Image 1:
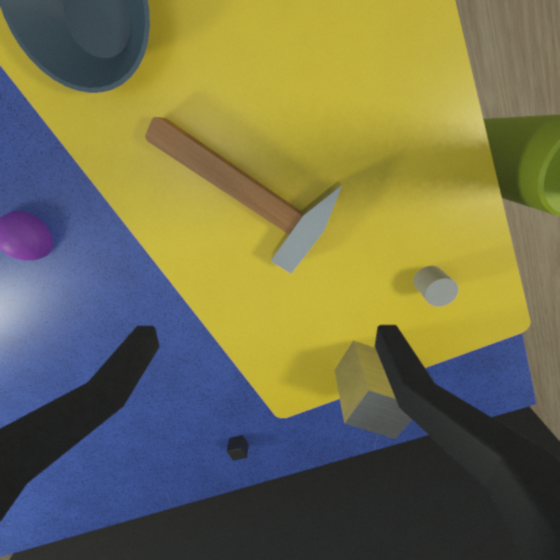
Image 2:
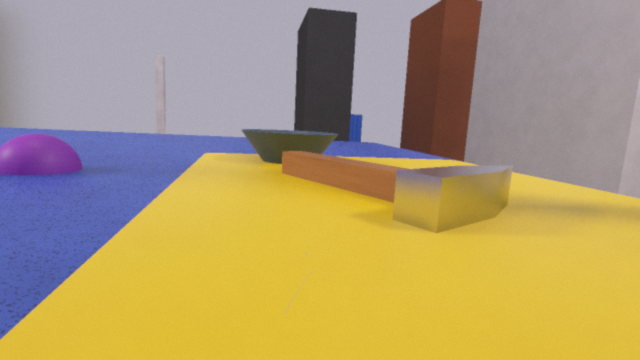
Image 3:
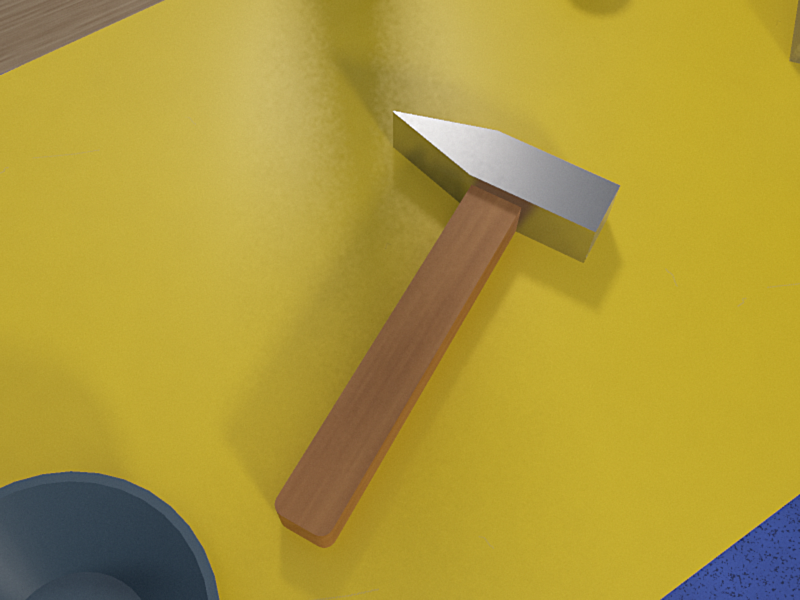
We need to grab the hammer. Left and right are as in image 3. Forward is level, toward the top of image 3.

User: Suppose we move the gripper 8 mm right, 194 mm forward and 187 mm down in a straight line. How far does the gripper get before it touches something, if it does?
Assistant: All the way
